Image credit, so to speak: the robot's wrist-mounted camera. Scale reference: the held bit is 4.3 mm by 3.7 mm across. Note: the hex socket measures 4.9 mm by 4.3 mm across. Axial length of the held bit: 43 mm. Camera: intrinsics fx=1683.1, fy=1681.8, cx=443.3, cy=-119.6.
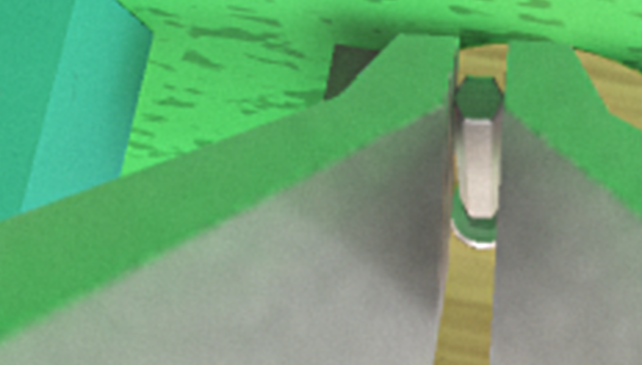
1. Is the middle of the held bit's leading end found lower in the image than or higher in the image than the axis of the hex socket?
Lower
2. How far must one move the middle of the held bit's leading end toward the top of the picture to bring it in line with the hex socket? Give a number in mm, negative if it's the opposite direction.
2
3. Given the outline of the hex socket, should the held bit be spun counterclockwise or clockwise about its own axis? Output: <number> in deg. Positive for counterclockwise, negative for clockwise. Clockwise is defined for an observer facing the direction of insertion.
-6
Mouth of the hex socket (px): (484, 209)
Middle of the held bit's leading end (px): (481, 198)
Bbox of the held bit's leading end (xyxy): [461, 179, 502, 217]
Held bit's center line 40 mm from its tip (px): (479, 108)
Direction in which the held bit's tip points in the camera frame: [0.03, 0.35, 0.94]
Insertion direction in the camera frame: [0.03, 0.34, 0.94]
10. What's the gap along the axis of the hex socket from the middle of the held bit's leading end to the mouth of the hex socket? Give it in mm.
Unclear from nearly end-on: probably 18 to 38 mm. A look from the side would settle it.
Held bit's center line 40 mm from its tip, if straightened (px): (479, 111)
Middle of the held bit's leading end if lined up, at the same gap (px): (483, 173)
